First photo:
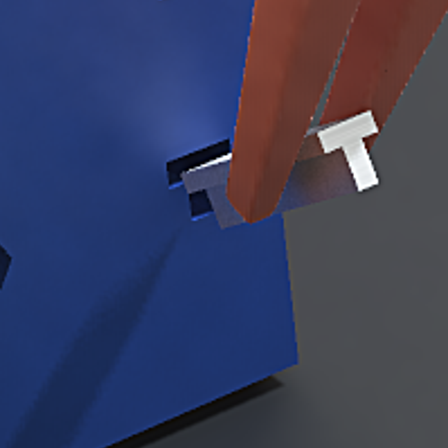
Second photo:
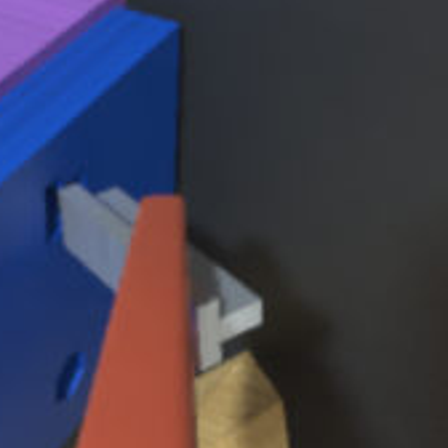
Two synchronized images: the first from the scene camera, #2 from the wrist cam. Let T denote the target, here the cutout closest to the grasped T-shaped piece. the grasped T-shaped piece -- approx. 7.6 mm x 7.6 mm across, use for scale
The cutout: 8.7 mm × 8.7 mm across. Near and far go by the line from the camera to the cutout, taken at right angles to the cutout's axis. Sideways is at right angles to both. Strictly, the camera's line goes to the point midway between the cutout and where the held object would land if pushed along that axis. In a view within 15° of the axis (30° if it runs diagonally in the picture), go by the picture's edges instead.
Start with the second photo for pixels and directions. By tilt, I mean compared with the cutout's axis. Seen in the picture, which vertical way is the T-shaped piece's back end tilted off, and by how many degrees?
Down, 13.0°
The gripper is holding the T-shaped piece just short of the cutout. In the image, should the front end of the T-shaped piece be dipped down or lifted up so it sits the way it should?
down
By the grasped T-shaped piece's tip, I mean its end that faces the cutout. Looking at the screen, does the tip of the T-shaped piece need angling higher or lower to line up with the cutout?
Lower
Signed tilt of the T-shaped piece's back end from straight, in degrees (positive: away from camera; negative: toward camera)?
-26.9°
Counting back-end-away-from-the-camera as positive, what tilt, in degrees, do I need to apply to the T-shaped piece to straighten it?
26.9 degrees
